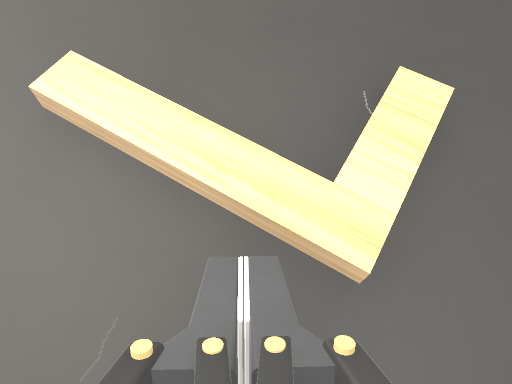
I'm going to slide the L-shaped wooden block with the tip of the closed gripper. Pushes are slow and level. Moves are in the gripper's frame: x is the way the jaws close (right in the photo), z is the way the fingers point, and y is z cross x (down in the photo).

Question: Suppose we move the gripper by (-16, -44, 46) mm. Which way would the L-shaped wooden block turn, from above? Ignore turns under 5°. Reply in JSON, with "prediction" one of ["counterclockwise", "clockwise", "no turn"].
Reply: {"prediction": "clockwise"}
